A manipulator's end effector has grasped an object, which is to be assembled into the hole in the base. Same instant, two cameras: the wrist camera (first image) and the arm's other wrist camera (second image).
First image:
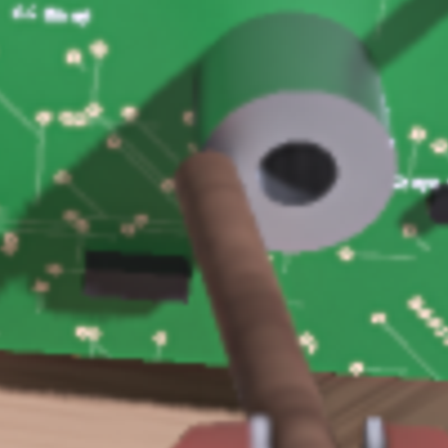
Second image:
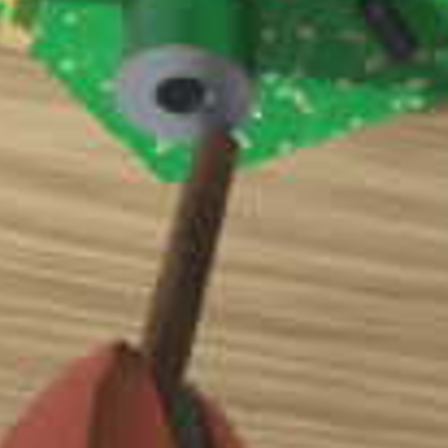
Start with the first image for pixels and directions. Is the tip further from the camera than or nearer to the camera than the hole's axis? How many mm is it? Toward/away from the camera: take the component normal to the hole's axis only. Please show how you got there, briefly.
The first image: tip at (205, 178), hole at (296, 173)
The second image: tip at (216, 145), hole at (183, 96)
Let g be the gap along the axis, d the offset away from the first image's camera, and s the offset to the right in the first image
s ≈ -7.3 mm
In the first image it looks -0.5 mm out along the axis: 0.6 g + 0.8 d + 0.03 s = -0.5
In the second image it looks 5.3 mm out along the axis: 0.75 g - 0.49 d - 0.44 s = 5.3
Solving: g = 1.7 mm, d = -1.6 mm
Answer: 1.6 mm nearer
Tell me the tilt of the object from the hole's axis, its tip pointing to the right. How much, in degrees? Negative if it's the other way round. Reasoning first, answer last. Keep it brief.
Tip at (205, 178)
30 mm back along its center line: (288, 427)
If it were straight, that would be at (223, 443)
The difference has a component of 67.3 px to the right
At about 14.96 px/mm, that's 67.3 / 14.96 = 4.5 mm
Its rear end leans asin(4.5 / 30) = 9° that way, so its tip points to the left
Answer: -9
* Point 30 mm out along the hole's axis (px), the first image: (331, 434)
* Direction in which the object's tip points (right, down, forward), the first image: [-0.13, -0.51, 0.85]
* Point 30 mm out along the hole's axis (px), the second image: (159, 327)
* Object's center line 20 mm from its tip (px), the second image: (182, 280)
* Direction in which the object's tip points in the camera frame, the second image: [0.29, -0.70, 0.65]
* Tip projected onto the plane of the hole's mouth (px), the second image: (217, 134)
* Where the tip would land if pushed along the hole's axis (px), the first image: (204, 166)
